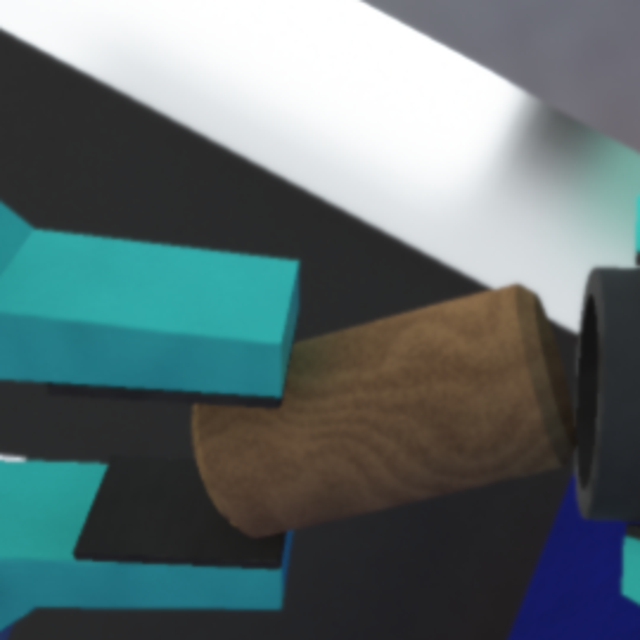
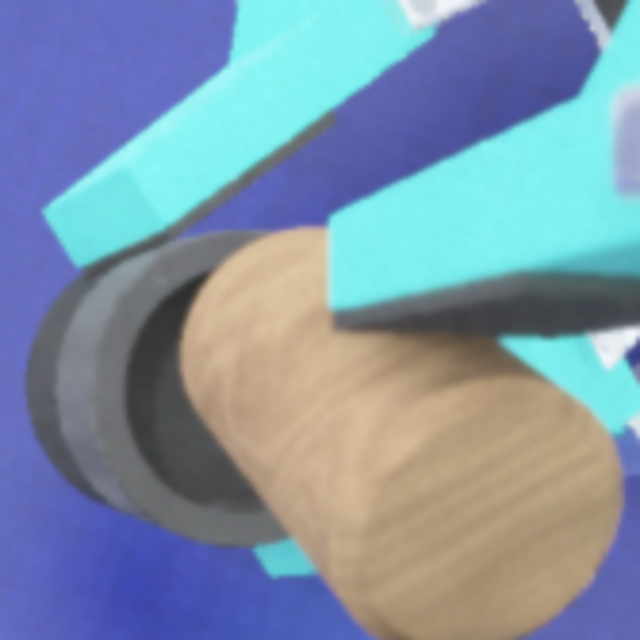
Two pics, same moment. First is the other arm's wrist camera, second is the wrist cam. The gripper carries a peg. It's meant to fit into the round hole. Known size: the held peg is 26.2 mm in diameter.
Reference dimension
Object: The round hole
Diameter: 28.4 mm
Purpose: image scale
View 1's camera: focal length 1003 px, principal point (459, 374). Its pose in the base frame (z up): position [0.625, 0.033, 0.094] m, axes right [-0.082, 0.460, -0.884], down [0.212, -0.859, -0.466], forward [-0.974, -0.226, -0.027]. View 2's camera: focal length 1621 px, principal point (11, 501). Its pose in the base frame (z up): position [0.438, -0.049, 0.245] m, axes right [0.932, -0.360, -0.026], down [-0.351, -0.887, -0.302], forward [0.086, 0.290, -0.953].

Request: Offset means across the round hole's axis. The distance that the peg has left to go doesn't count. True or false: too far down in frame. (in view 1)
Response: False

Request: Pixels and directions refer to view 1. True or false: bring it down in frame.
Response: True

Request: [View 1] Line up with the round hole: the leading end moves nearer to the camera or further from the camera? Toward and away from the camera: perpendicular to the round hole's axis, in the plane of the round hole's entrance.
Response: further

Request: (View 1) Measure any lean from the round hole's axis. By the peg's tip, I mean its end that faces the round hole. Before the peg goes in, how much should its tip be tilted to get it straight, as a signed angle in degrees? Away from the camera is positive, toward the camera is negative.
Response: +11°

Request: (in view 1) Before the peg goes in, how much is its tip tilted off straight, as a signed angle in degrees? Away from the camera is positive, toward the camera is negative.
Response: -11°
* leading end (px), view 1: (555, 370)
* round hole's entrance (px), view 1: (586, 392)
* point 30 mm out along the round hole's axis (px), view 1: (379, 384)
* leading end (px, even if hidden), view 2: (291, 338)
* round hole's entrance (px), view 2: (244, 390)
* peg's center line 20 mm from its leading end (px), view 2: (357, 404)
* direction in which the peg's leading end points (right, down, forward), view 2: [-0.17, -0.42, 0.89]
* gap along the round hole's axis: 5.0 mm
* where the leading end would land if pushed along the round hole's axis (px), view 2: (276, 339)
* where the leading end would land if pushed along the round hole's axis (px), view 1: (591, 372)
